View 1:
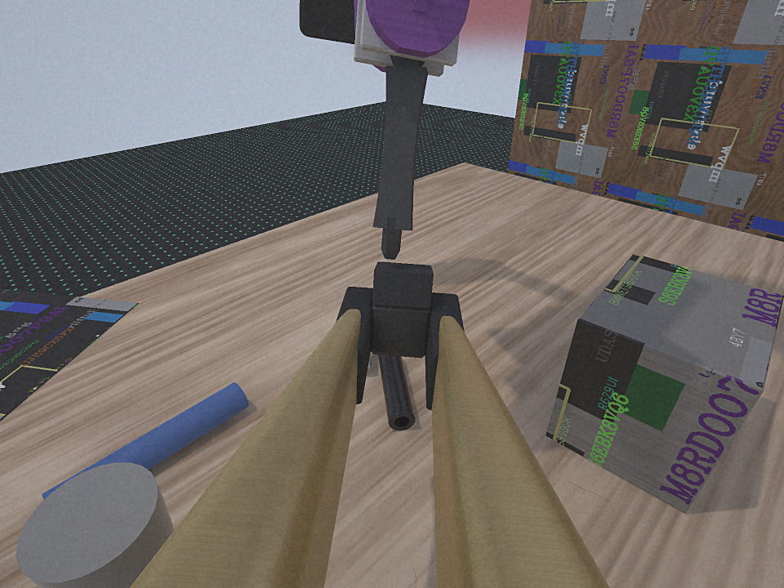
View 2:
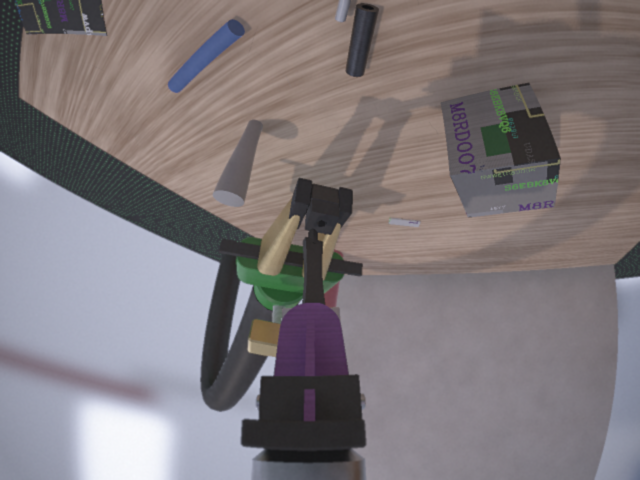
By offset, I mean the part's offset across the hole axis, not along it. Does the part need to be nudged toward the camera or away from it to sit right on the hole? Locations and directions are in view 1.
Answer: Away from it

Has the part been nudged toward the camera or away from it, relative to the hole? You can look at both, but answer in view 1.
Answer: Toward it

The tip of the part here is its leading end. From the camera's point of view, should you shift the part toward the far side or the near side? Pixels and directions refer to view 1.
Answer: The far side

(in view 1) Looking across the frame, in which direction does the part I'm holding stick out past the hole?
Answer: To the left.

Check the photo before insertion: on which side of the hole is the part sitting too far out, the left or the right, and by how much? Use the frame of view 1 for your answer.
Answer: The left, 4.0 mm

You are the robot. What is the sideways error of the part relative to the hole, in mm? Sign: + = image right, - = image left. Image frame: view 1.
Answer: -4.0 mm

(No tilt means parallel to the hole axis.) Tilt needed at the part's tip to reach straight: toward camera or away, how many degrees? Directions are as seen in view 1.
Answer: Away, 3°

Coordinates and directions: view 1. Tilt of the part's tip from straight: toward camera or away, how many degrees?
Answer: Toward, 3°
